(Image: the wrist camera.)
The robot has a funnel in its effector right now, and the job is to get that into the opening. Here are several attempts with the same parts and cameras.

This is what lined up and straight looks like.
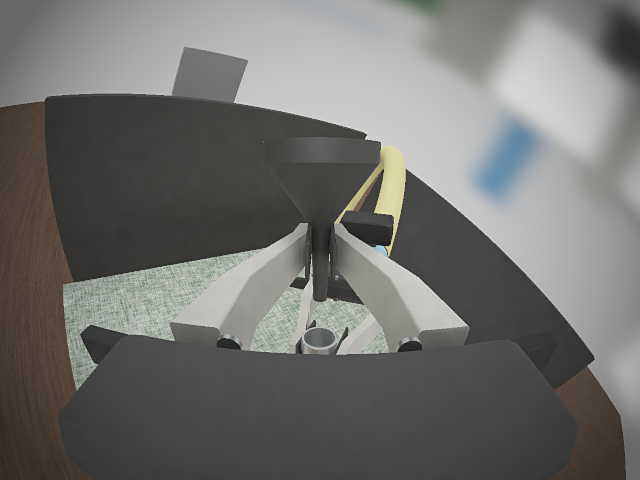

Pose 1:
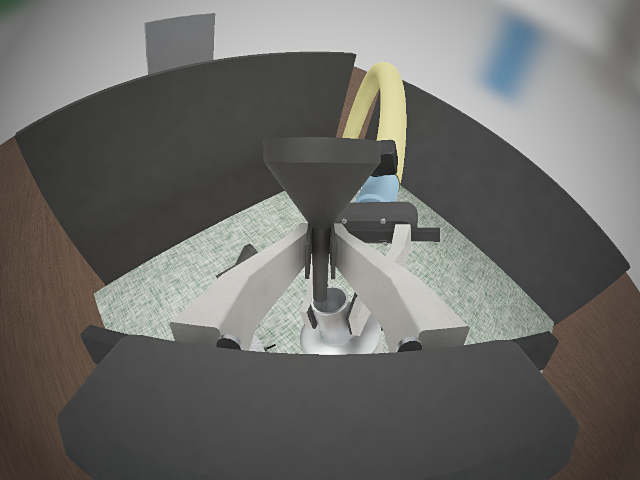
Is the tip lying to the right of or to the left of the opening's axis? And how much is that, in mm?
5.0 mm left
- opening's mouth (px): (329, 299)
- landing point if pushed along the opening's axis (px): (321, 302)
